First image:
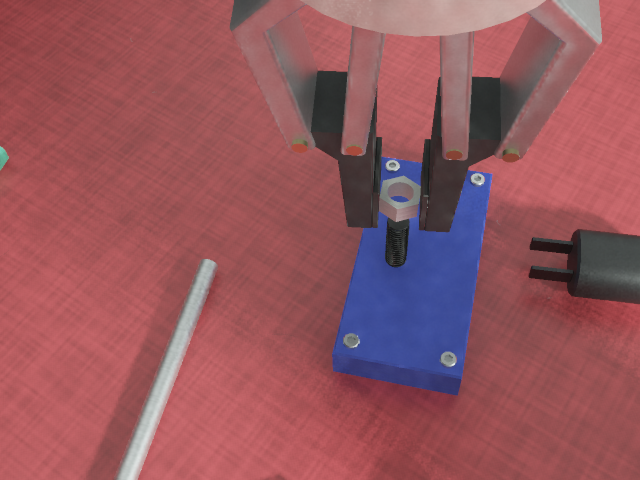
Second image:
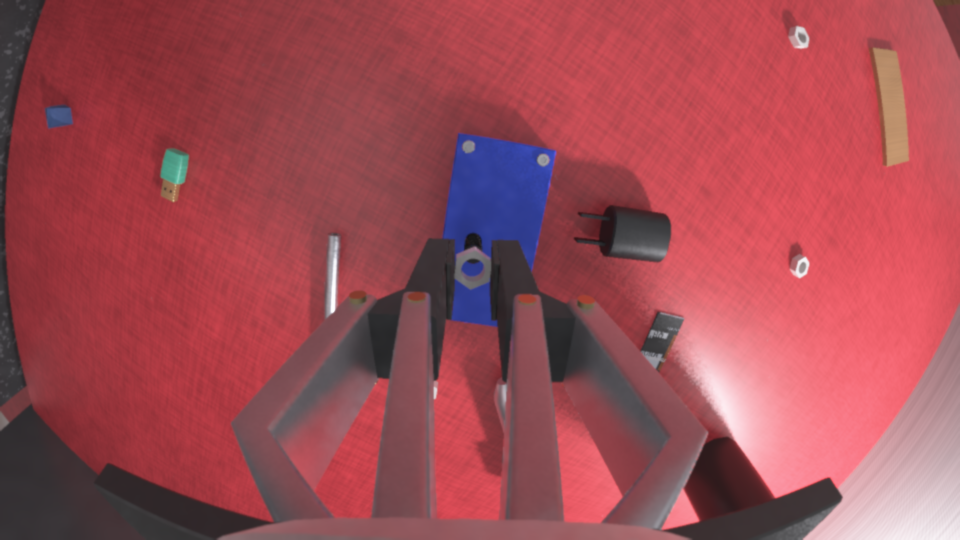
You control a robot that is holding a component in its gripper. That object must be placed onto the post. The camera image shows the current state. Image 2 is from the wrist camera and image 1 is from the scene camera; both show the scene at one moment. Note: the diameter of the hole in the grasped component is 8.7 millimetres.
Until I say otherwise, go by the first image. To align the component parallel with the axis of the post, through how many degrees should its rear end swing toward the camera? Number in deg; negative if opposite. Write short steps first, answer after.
Leading end at x=398, y=205
10 mm back along its center line: x=401, y=185
If it were straight, that would be at x=400, y=187
The difference has a component of 1.5 px away from the camera
At about 2.44 px/mm, that's 1.5 / 2.44 = 0.6 mm
Its rear end leans asin(0.6 / 10) = 3° that way, so its leading end points toward the camera
=> 3
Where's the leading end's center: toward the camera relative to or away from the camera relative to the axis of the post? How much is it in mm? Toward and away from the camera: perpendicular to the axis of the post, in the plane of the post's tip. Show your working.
The first image: leading end at x=398, y=205, post at x=398, y=221
The second image: leading end at x=472, y=265, post at x=473, y=254
Let g be the gap along the axis, d the offset away from the first image's camera, and s the offset to the right in the first image
s ≈ -0.3 mm
In the first image it looks 5.1 mm out along the axis: 0.59 g + 0.81 d = 5.1
In the second image it looks 4.0 mm out along the axis: 0.28 g - 0.96 d + 0.03 s = 4.0
Solving: g = 10.3 mm, d = -1.2 mm
=> 1.2 mm toward
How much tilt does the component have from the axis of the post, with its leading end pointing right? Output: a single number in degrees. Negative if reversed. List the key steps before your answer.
Leading end at x=398, y=205
10 mm back along its center line: x=401, y=185
If it were straight, that would be at x=400, y=187
The difference has a component of 1.4 px right
At about 3.12 px/mm, that's 1.4 / 3.12 = 0.4 mm
Its rear end leans asin(0.4 / 10) = 2° that way, so its leading end points left
=> -2
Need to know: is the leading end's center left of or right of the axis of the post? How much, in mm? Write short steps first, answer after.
Leading end at x=398, y=205, post at x=398, y=221
Gap along the axis ≈ 10.3 mm
Pushed straight on, it lands at x=397, y=223
Its miss has a component of 0.8 px left
Scale that way ≈ 2.93 px/mm
Offset = 0.8 / 2.93 = 0.3 mm
=> 0.3 mm left
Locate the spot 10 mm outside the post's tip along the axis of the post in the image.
x=399, y=203
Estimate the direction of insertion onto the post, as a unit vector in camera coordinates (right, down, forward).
[0.03, 0.56, 0.83]
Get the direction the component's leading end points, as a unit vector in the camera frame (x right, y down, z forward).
[-0.02, 0.61, 0.79]
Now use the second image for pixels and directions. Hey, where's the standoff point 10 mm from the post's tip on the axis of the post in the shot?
x=473, y=262
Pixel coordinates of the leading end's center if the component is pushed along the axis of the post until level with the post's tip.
x=472, y=257
